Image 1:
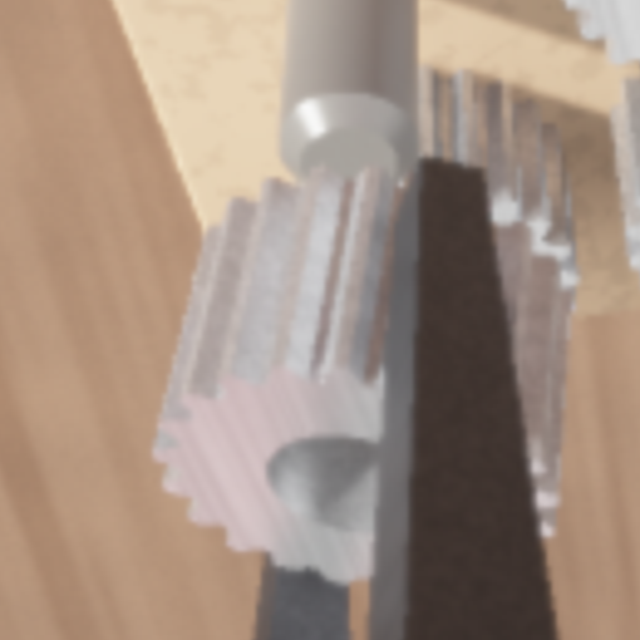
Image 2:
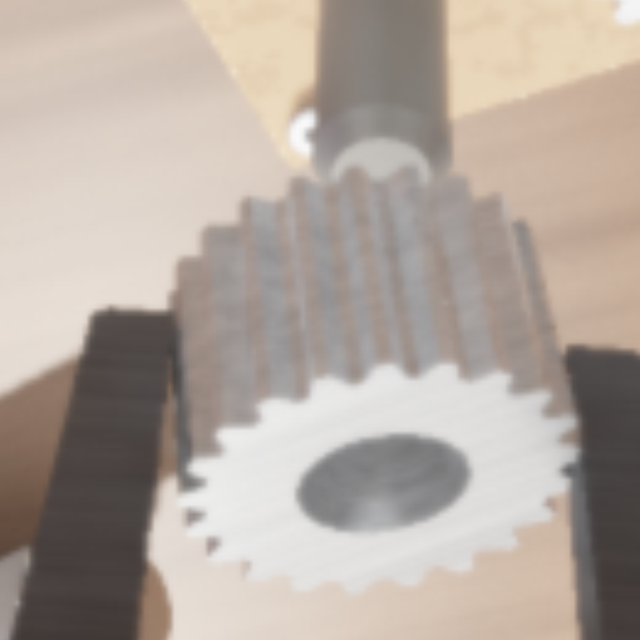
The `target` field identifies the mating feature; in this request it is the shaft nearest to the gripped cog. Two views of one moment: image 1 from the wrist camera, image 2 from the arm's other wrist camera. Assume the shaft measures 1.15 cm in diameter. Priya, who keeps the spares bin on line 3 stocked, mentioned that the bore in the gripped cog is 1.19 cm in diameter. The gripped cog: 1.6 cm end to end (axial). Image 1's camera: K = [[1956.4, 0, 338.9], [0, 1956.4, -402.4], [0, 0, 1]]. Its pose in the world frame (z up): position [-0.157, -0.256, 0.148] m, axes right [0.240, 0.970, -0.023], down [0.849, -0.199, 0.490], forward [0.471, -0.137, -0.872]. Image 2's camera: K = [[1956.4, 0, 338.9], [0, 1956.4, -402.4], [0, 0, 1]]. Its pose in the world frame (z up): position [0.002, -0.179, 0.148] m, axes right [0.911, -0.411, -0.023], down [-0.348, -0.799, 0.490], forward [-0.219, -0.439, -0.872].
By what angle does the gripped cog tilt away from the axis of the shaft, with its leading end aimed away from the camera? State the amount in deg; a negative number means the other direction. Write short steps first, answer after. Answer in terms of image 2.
If it were straight, the gripped cog would be seen about 49° from end-on
It's seen about 55° from end-on
Its rear end leans 55 - 49 = 6° further from the camera, so its leading end points nearer to the camera
So: -6
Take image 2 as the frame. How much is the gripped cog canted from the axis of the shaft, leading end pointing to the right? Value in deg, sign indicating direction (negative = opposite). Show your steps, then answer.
Leading end at (354, 284)
10 mm back along its center line: (372, 409)
If it were straight, that would be at (351, 400)
The difference has a component of 21.1 px to the right
At about 14.52 px/mm, that's 21.1 / 14.52 = 1.5 mm
Its rear end leans asin(1.5 / 10) = 9° that way, so its leading end points to the left
So: -9
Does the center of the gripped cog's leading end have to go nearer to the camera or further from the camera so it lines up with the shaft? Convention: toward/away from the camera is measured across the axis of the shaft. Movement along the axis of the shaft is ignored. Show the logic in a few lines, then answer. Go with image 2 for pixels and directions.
Image 2: leading end at (354, 284), shaft at (381, 174)
Image 1: leading end at (384, 284), shaft at (348, 163)
Let g be the gap along the axis, d the offset away from image 2's camera, and s the offset to the right in image 2
s ≈ -2.0 mm
In image 2 it looks 7.8 mm out along the axis: 0.72 g + 0.7 d + 0.01 s = 7.8
In image 1 it looks 2.9 mm across the axis (right is positive): -0.99 d - 0.17 s = 2.9
Solving: g = 13.4 mm, d = -2.6 mm
So: Further
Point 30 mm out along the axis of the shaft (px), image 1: (339, 499)
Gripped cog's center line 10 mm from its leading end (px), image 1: (365, 410)
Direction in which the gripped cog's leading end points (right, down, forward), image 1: [0.16, -0.59, 0.79]
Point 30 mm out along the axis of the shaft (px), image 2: (379, 511)
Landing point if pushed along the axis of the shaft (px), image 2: (356, 150)
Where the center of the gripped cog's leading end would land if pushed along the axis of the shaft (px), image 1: (385, 150)
